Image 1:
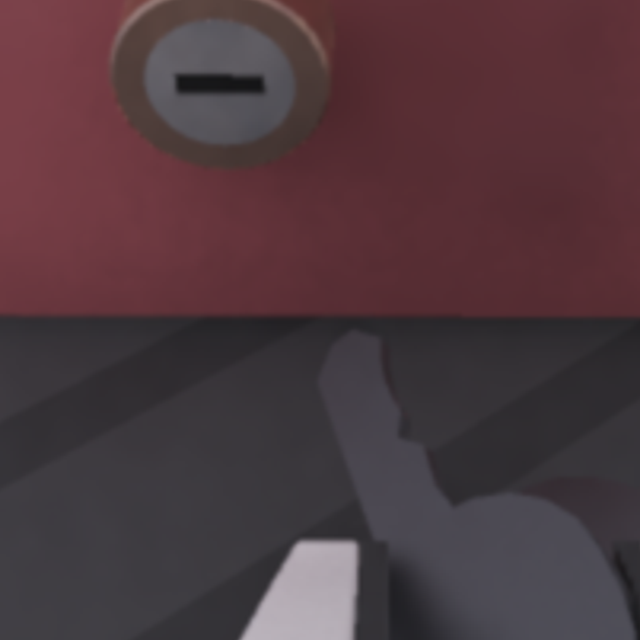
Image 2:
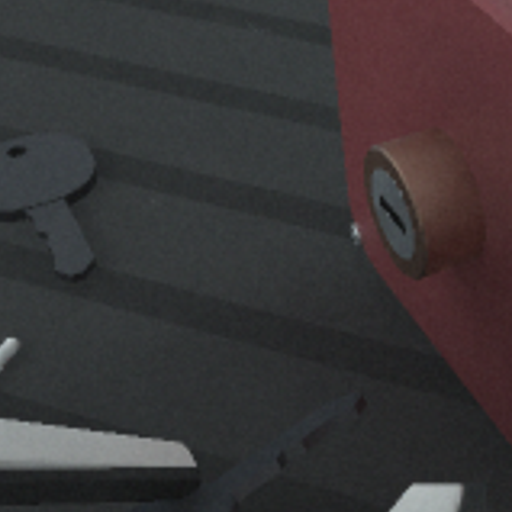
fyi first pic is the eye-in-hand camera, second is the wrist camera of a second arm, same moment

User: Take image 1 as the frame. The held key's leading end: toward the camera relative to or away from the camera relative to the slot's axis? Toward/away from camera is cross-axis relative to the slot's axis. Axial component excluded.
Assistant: Away
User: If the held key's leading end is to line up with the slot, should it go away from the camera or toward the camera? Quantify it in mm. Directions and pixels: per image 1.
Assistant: Toward, 19.6 mm
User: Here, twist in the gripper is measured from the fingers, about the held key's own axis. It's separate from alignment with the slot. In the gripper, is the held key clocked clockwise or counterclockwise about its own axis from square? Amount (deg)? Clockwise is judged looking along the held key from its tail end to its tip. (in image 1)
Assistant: Counterclockwise, 32°
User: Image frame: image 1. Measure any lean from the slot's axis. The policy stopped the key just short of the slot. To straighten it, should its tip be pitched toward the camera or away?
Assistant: Its tip should be pitched toward the camera.
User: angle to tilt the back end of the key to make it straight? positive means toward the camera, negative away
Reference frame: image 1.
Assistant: -3°
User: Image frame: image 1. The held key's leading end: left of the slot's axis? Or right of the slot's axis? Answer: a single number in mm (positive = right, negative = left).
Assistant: 14.4
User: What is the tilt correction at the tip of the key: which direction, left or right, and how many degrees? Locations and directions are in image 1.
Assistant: Right, 17°
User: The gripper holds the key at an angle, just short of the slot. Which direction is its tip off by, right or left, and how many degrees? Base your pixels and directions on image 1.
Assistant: Left, 17 degrees
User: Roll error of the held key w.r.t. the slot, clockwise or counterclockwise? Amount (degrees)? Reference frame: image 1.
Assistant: Counterclockwise, 32°
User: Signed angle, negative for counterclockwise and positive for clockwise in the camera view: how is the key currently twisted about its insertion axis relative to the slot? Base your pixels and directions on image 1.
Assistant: -32°
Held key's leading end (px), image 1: (347, 341)
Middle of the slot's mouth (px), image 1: (220, 84)
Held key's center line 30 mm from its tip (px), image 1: (446, 591)
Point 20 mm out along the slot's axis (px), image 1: (196, 221)
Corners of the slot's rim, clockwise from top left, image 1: (174, 73), (264, 74), (265, 94), (176, 94)
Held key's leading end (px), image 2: (360, 398)
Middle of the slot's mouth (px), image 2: (392, 214)
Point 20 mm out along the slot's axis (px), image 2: (261, 258)
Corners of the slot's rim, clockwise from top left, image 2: (379, 193), (405, 223), (405, 235), (380, 205)
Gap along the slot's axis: 12.4 mm
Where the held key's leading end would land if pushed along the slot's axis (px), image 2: (436, 367)
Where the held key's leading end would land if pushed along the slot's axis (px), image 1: (351, 256)
